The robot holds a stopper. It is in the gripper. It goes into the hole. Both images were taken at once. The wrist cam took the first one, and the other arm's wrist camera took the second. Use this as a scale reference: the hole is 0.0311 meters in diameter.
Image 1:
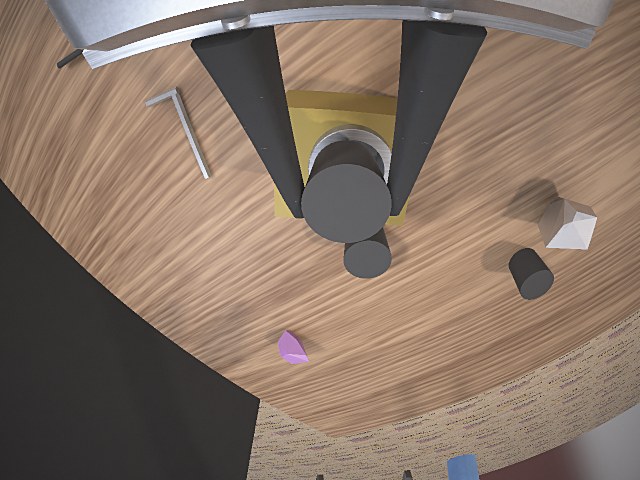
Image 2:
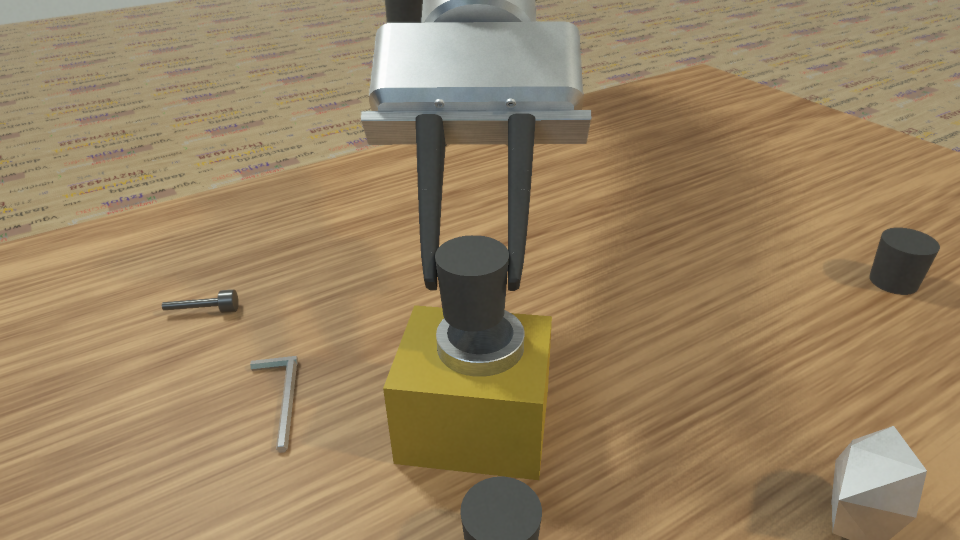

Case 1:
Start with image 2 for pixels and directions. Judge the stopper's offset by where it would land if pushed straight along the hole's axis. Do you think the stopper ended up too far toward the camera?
No
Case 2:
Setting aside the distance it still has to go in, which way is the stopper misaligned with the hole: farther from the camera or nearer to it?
Farther
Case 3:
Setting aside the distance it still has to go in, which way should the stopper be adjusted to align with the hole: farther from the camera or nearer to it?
Nearer
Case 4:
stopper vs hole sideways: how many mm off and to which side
3 mm, left
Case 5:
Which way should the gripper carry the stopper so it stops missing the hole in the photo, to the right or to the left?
It should carry it to the right.
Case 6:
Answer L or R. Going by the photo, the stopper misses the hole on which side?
L
